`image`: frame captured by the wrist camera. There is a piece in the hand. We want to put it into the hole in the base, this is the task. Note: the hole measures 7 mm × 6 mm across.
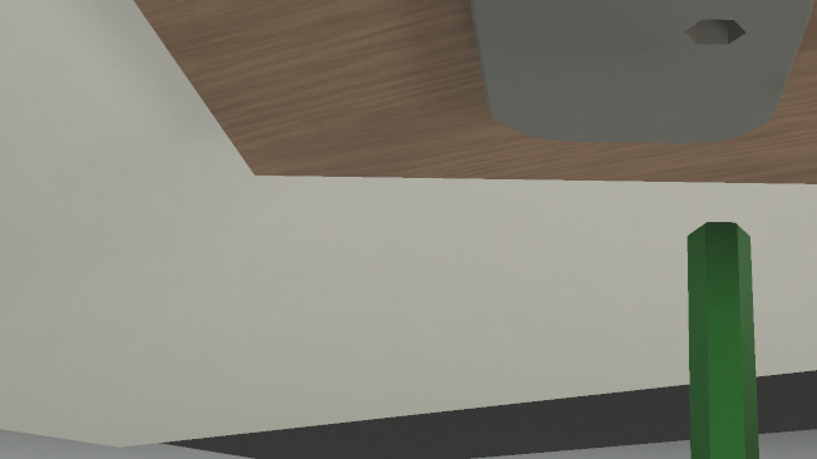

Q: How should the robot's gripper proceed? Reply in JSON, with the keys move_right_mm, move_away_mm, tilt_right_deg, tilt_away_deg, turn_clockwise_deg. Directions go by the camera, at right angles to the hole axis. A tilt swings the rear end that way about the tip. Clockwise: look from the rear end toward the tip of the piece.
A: {"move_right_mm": 0.0, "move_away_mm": 0.1, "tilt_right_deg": -1, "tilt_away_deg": 9, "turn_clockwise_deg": 1}
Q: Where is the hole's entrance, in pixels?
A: [715, 32]
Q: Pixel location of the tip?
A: [718, 233]
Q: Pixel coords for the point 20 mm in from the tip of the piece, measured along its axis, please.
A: [723, 411]
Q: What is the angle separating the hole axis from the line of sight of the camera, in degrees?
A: 63.3 degrees
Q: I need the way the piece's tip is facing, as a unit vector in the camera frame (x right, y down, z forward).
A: [0.01, -0.90, 0.44]
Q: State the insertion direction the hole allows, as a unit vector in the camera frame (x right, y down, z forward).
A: [0.01, -0.96, 0.29]
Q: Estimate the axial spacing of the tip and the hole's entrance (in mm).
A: 23.6 mm
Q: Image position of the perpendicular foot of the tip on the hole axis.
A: [718, 233]
